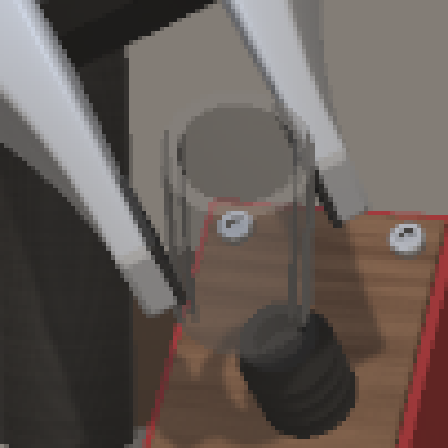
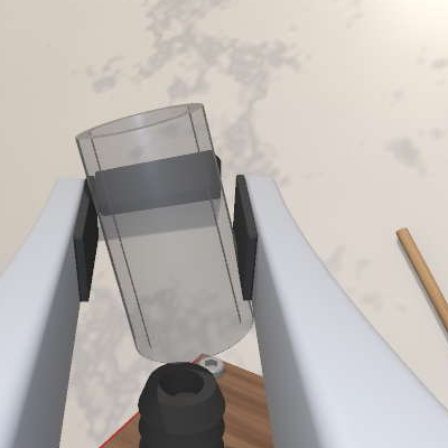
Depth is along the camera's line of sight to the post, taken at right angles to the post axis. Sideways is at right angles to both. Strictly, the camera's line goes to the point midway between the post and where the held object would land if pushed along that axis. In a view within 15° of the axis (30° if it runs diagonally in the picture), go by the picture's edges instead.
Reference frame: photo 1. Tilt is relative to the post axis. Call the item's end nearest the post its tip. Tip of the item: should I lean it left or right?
Right.
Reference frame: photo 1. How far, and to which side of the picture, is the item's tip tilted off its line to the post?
14° to the left
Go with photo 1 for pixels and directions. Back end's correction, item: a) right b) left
b
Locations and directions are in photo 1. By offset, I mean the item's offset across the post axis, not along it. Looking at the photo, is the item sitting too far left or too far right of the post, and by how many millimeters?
Too far left, 2.2 mm
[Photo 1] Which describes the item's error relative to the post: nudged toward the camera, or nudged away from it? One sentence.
It's nudged away from the camera.
